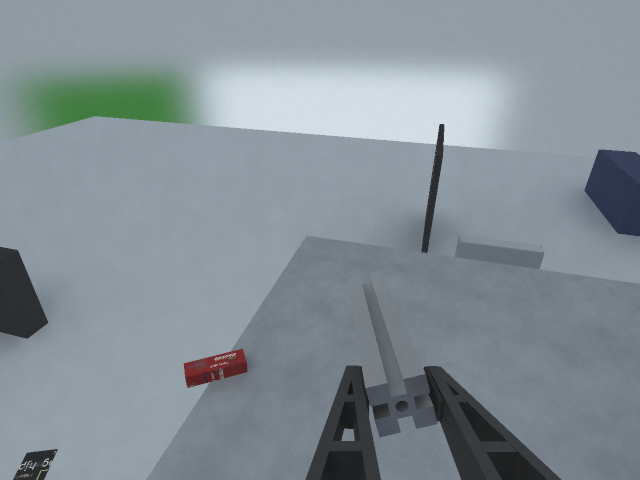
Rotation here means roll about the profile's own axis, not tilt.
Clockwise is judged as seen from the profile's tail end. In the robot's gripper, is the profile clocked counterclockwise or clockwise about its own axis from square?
counterclockwise

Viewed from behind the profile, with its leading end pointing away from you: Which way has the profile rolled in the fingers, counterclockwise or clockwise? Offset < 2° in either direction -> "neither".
counterclockwise
